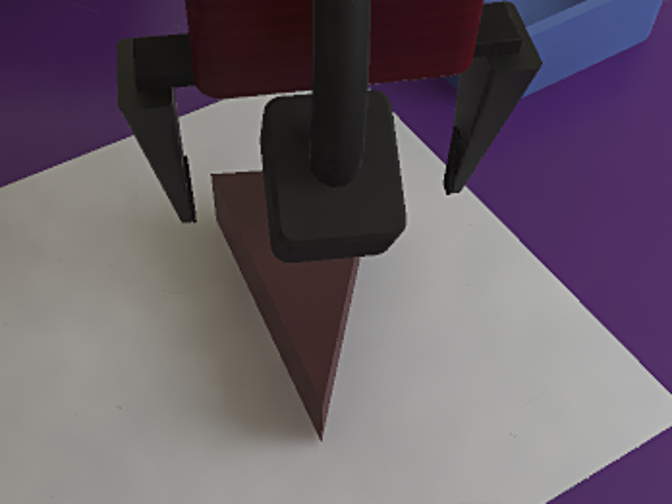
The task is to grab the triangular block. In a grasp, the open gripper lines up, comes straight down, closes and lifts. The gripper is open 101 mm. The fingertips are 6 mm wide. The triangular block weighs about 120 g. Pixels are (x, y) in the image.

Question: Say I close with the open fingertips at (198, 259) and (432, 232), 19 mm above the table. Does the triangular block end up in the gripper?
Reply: Yes.
